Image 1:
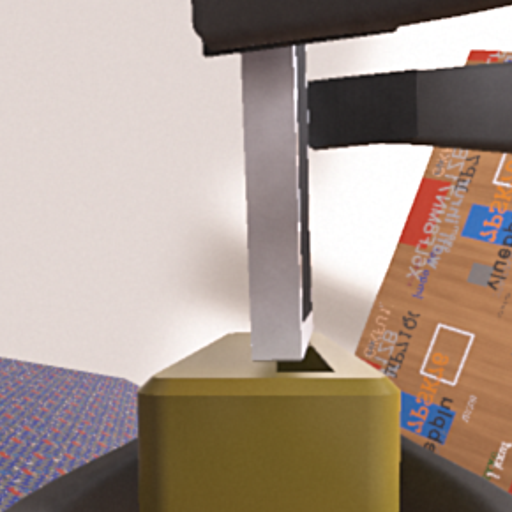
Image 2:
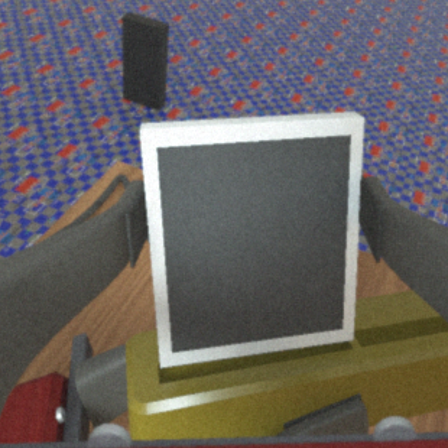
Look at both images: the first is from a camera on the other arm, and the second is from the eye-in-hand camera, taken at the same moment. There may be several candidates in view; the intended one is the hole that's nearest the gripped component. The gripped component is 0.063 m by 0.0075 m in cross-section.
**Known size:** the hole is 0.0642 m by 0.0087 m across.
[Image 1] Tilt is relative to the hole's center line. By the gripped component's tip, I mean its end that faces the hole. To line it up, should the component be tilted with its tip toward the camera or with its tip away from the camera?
Tilt it 2° with its tip toward the camera.
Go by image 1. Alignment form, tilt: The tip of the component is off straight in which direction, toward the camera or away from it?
The tip is off straight by 2° away from the camera.
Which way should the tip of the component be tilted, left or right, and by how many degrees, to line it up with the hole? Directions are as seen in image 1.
Left, 2 degrees
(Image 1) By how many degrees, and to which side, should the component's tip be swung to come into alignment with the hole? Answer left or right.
2 degrees, left
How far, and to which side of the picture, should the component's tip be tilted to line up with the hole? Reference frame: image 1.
2° to the left
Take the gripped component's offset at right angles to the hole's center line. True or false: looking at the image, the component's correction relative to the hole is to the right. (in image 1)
True
